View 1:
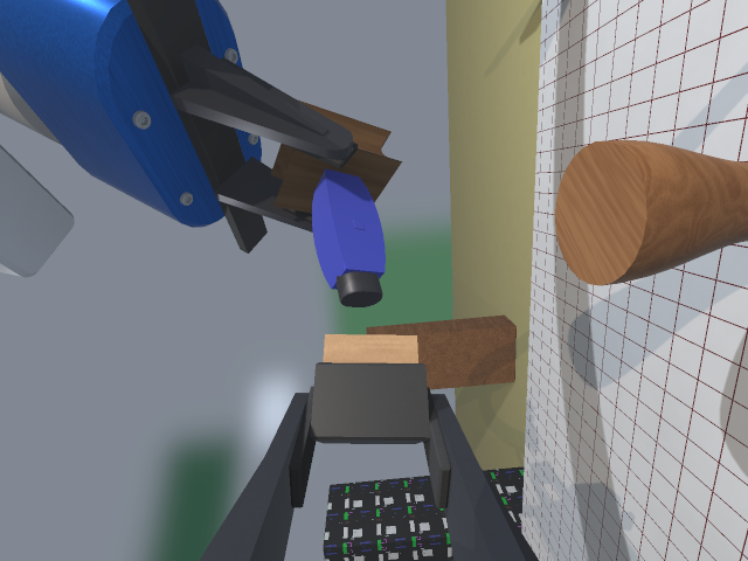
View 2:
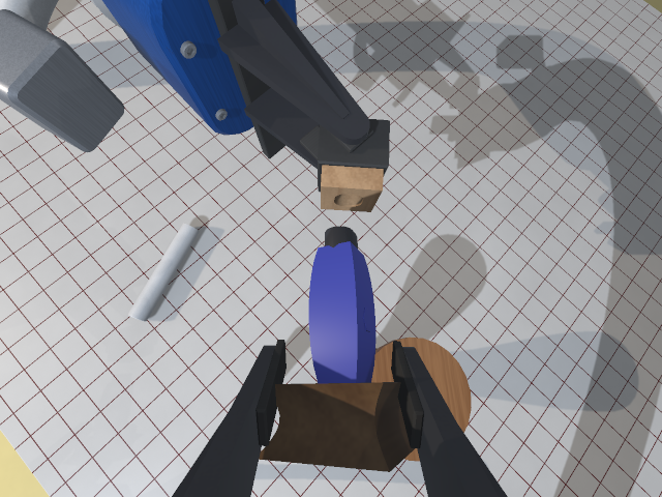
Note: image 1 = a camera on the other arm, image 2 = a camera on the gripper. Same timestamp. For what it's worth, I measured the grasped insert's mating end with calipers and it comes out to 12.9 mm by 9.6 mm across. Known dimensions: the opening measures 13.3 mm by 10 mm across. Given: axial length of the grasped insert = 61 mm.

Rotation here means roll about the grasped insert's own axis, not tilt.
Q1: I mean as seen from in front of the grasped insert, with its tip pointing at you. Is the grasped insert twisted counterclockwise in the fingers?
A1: no

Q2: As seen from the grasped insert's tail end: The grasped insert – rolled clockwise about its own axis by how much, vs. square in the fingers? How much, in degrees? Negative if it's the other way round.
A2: -24

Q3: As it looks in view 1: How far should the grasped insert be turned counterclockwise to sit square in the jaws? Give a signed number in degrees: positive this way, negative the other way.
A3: 24

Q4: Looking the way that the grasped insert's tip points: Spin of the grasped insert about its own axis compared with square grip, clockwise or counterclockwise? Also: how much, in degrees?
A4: counterclockwise, 24°
